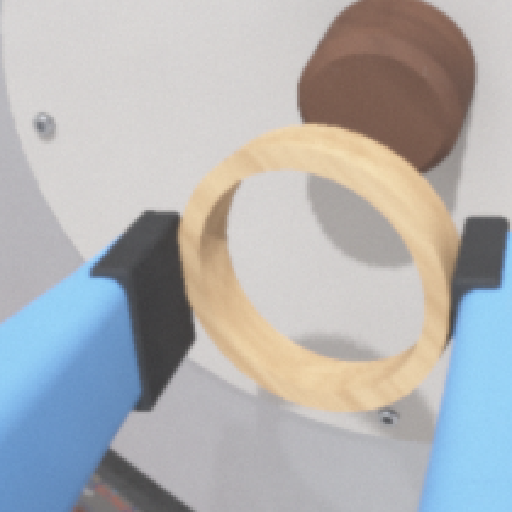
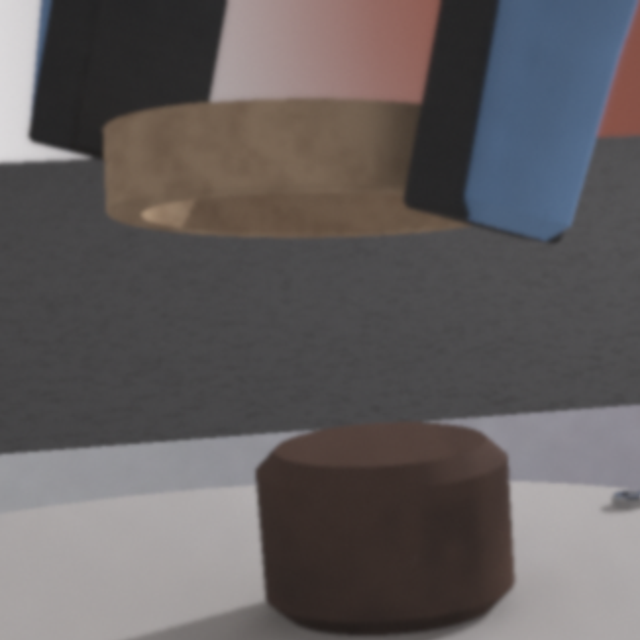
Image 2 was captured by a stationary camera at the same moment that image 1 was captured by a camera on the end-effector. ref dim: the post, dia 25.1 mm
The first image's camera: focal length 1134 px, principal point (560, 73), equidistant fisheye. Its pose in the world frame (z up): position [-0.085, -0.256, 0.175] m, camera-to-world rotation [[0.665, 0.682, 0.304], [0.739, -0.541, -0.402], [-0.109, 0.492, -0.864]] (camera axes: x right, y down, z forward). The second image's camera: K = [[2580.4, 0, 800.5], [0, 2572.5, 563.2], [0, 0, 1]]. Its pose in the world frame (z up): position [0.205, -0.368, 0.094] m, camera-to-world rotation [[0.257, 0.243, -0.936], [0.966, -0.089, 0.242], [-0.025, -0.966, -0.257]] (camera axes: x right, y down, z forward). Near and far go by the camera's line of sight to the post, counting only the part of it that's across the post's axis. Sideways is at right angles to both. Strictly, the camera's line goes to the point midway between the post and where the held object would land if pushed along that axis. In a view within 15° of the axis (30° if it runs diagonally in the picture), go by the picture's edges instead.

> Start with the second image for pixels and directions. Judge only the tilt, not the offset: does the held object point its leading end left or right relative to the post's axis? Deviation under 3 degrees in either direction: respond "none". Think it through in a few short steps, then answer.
Leading end at (312, 214)
10 mm back along its center line: (308, 109)
If it were straight, that would be at (304, 108)
The difference has a component of 4.0 px right
At about 10.75 px/mm, that's 4.0 / 10.75 = 0.4 mm
Its back end leans asin(0.4 / 10) = 2° that way, so its leading end points left
Answer: none

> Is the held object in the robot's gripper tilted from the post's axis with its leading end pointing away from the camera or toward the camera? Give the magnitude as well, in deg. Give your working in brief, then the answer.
If it were straight, the held object would be seen about 83° from end-on
It's seen about 97° from end-on
Its back end leans 97 - 83 = 14° away from the camera, so its leading end points toward the camera
Answer: toward, 14 degrees

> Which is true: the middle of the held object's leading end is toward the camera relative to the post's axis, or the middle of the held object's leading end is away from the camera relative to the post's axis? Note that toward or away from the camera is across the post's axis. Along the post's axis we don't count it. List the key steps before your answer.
The second image: leading end at (312, 214), post at (381, 443)
The first image: leading end at (331, 259), post at (374, 116)
Let g be the gap along the axis, d the offset away from the second image's camera, and s the offset to the right in the second image
s ≈ -5.0 mm
In the second image it looks 22.1 mm out along the axis: 0.98 g + 0.21 d = 22.1
In the first image it looks 2.7 mm across the axis (right is positive): -0.89 d + 0.45 s = 2.7
Solving: g = 23.7 mm, d = -5.6 mm
Answer: toward
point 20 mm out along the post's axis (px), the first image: (337, 196)
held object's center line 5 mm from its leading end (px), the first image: (316, 275)
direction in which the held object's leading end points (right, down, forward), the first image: [0.22, -0.29, 0.93]
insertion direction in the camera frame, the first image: [0.11, -0.49, 0.86]
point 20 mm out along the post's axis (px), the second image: (367, 244)
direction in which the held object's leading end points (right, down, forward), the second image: [0.03, 1.00, 0.01]
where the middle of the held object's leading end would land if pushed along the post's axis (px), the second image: (330, 458)
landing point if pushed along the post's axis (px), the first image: (375, 159)
